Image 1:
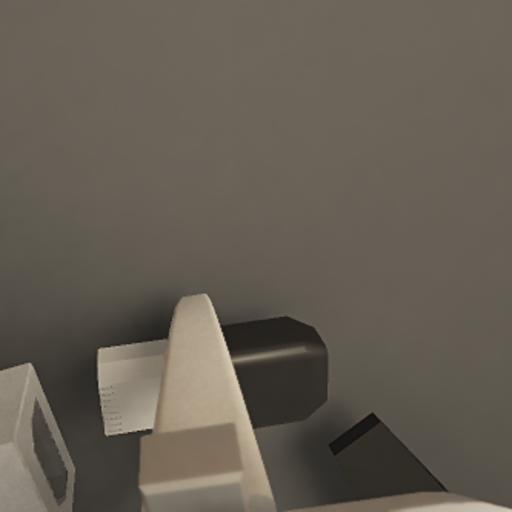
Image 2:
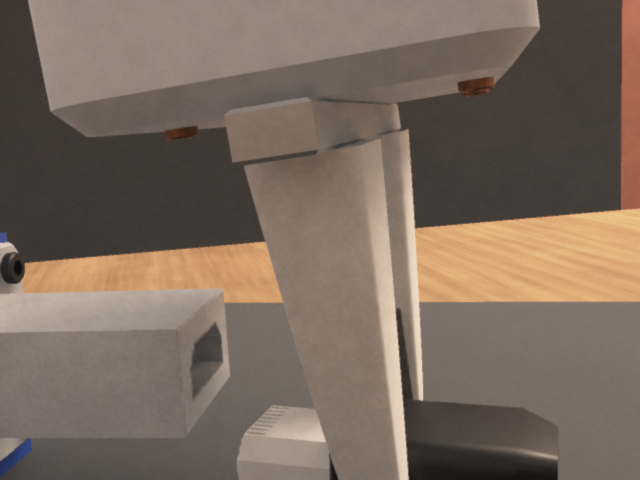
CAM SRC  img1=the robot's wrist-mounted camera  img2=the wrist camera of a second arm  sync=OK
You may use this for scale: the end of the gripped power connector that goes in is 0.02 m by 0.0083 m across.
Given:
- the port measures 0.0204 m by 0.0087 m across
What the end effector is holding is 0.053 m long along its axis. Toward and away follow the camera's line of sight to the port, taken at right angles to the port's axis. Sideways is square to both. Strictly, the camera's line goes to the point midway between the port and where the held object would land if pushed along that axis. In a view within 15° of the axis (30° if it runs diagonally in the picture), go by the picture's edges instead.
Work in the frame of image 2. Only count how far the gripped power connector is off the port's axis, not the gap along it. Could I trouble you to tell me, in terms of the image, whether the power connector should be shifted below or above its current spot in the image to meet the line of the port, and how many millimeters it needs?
Above, 15.5 mm

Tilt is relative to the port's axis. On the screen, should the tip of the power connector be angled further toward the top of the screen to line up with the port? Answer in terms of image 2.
No

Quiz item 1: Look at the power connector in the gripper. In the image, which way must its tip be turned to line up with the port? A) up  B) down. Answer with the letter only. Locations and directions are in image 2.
B

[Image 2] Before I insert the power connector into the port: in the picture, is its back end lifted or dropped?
Dropped

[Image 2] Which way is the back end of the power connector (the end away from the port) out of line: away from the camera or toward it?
Toward it

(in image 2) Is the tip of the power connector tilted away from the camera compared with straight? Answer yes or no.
yes

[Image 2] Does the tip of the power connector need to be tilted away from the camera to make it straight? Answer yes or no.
no
